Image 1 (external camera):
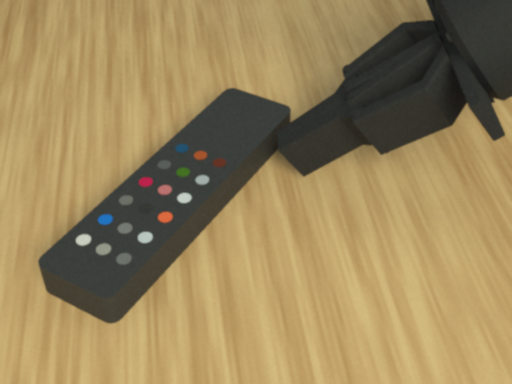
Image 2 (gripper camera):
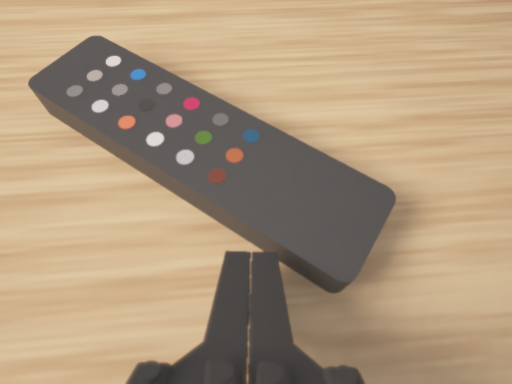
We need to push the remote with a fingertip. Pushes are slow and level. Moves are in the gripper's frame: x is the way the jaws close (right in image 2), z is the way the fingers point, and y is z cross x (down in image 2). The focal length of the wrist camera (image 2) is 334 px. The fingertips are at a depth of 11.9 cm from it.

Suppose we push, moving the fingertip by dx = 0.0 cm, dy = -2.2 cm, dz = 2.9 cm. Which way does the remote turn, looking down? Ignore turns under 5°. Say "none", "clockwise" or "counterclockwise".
counterclockwise
